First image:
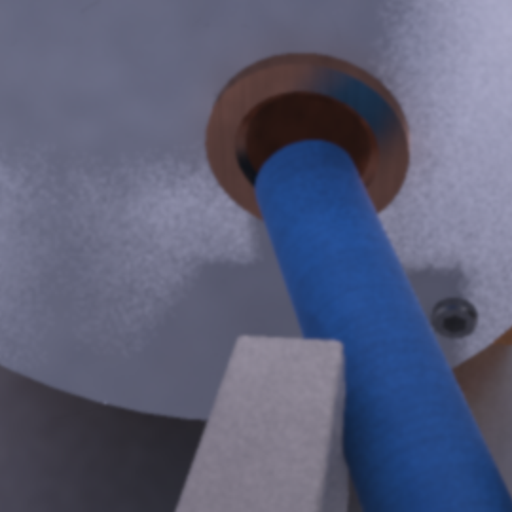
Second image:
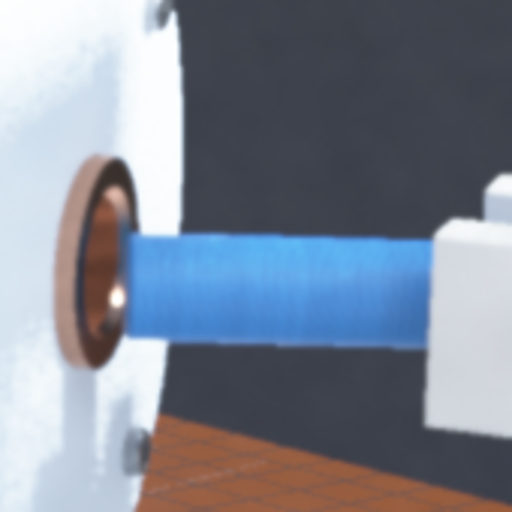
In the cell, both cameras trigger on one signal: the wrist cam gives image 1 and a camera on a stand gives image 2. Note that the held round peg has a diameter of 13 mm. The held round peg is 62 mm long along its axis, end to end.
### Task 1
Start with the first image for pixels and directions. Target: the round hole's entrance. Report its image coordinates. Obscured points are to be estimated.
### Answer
[306, 153]

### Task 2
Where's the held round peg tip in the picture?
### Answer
[304, 180]

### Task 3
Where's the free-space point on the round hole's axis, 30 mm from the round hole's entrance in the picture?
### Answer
[270, 318]

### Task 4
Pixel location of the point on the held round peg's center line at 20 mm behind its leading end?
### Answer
[346, 283]

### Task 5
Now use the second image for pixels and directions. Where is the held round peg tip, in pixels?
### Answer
[125, 286]

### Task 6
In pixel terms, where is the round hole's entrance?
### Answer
[108, 263]

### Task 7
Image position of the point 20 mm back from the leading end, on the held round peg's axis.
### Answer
[290, 290]

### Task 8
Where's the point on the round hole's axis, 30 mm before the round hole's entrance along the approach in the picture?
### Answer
[349, 288]

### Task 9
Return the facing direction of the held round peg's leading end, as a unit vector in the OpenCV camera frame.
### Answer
[-1.00, -0.03, -0.09]

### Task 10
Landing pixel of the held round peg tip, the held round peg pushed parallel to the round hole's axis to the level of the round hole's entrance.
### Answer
[107, 284]

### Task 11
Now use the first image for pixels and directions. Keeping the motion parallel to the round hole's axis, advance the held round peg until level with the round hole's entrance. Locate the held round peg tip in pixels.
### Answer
[306, 170]

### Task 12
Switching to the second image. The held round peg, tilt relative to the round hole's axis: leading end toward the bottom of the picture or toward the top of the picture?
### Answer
Down

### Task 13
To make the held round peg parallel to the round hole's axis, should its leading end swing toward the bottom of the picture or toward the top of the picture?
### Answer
Up

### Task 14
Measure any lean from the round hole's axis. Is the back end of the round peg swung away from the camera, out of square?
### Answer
Yes

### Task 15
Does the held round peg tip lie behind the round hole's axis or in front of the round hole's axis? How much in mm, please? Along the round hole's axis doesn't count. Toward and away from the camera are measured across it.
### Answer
1 mm behind

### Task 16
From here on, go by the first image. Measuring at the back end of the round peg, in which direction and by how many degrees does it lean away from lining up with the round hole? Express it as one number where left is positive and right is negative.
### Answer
-20°

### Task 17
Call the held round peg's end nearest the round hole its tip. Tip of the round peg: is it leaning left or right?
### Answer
Left.
